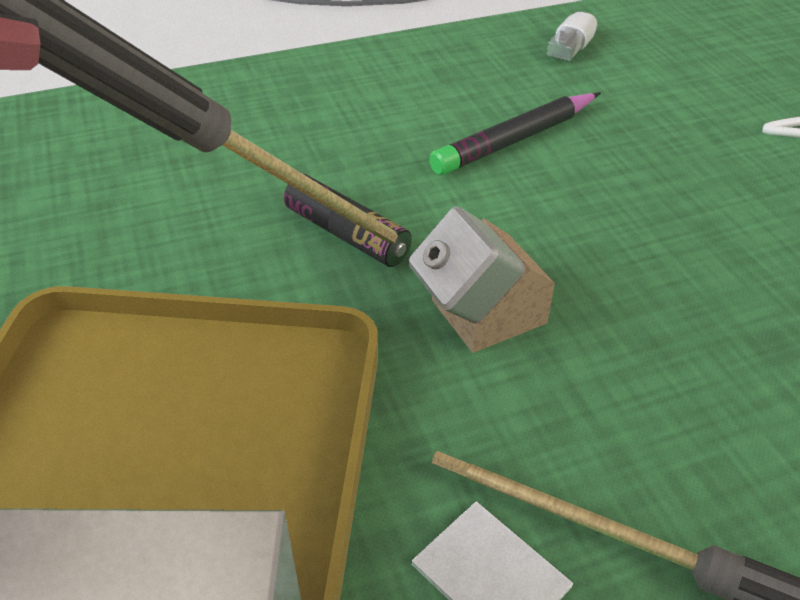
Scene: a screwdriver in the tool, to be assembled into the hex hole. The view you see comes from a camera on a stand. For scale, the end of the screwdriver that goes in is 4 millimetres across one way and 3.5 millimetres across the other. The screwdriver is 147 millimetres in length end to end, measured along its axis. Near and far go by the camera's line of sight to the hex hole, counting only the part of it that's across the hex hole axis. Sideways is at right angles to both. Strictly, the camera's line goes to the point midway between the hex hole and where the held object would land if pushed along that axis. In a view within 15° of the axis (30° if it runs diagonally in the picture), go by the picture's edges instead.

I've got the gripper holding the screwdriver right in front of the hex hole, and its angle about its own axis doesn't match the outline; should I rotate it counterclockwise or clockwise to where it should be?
Rotate it 12° counterclockwise.
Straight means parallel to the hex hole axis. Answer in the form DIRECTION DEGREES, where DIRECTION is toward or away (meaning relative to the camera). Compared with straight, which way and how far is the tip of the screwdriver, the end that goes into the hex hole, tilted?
away 6
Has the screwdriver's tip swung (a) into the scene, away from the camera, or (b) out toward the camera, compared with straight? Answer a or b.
a
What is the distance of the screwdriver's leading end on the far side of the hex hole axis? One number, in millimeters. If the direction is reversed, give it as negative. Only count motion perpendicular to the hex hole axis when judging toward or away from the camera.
7.5
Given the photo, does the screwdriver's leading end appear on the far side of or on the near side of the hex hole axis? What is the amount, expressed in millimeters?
7.5 mm to the far side
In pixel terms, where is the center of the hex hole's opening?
(433, 253)
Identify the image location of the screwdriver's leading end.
(392, 237)
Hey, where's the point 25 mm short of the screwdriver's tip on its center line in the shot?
(341, 206)
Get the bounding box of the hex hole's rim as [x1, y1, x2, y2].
[427, 246, 439, 259]
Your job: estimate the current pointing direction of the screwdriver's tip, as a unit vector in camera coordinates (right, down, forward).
[0.53, 0.27, 0.80]
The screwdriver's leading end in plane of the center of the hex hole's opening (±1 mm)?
no
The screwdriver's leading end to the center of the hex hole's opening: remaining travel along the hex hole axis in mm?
10.7 mm
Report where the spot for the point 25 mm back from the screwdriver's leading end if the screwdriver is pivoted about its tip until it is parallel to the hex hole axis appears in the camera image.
(334, 206)
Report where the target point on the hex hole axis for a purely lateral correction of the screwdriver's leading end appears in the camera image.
(411, 241)
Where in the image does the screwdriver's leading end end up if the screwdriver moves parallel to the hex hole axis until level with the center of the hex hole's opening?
(414, 249)
